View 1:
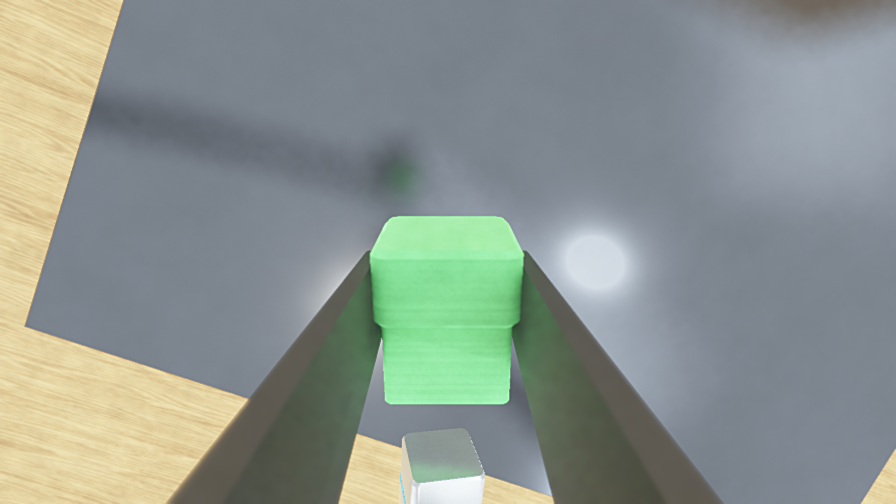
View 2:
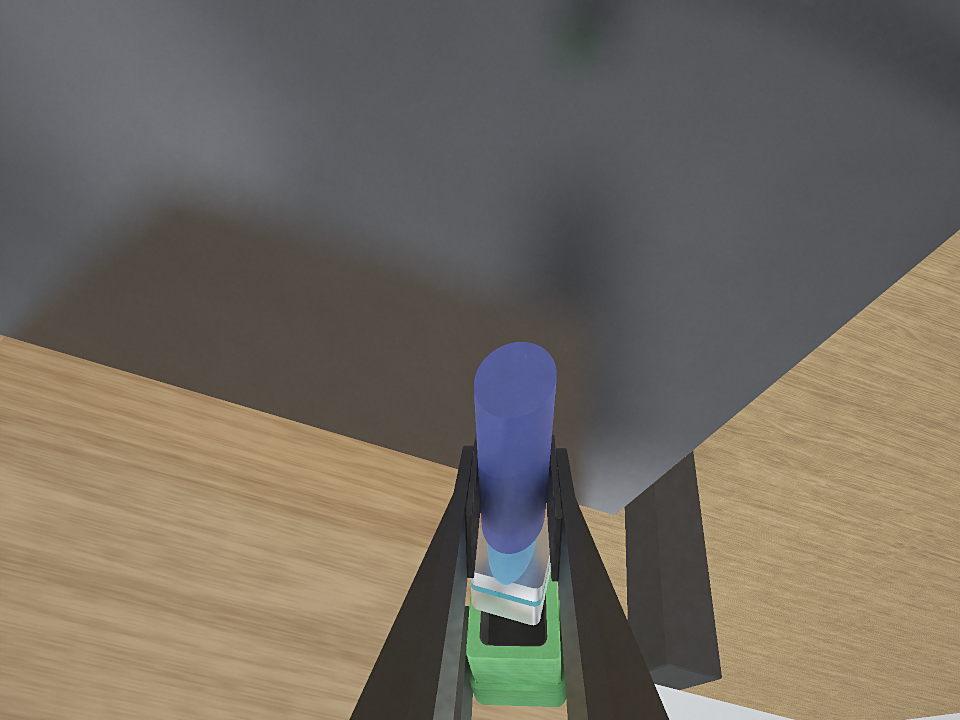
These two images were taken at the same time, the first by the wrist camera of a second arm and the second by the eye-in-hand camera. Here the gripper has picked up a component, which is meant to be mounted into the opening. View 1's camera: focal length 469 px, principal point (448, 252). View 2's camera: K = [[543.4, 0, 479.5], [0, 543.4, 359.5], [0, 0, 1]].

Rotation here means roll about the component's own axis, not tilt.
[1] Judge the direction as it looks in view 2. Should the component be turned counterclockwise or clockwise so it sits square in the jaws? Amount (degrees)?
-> counterclockwise, 13°
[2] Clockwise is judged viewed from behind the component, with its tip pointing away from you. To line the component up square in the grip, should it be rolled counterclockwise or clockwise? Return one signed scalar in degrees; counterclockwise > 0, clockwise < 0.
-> 13
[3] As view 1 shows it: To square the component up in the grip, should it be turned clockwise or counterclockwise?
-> clockwise
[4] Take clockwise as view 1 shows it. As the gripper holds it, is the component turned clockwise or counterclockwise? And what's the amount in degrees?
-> counterclockwise, 13°
